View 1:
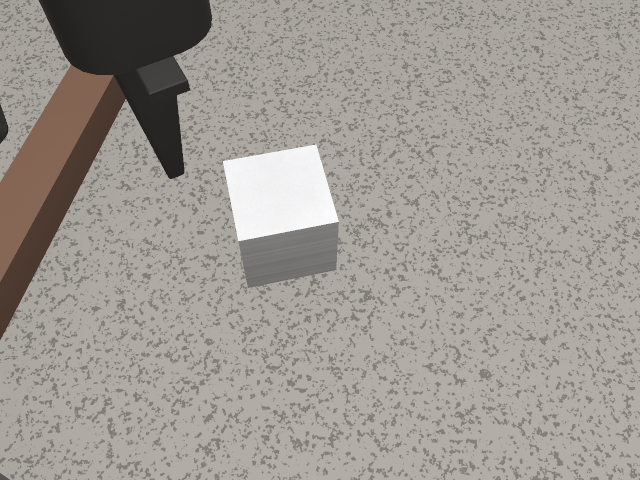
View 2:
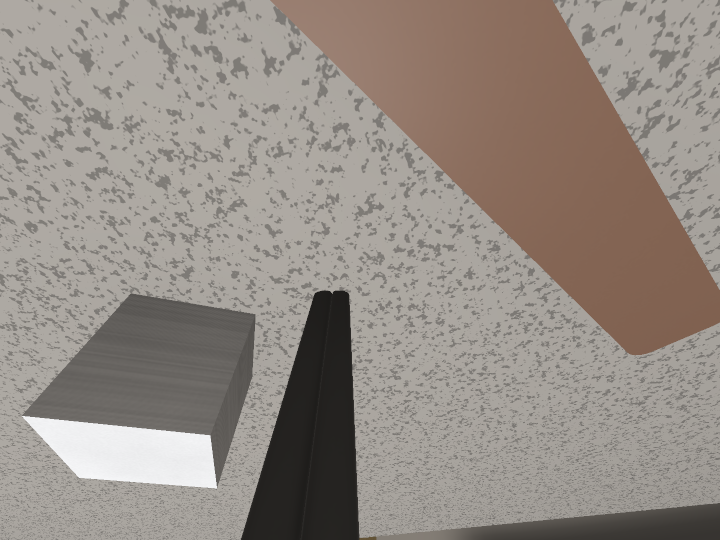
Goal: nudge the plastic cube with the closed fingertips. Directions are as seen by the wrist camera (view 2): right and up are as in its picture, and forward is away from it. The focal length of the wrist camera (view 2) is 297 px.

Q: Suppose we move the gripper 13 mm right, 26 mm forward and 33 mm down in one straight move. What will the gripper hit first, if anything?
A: Nothing

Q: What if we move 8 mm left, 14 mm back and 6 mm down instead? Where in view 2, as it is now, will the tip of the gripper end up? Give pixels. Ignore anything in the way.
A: (300, 323)
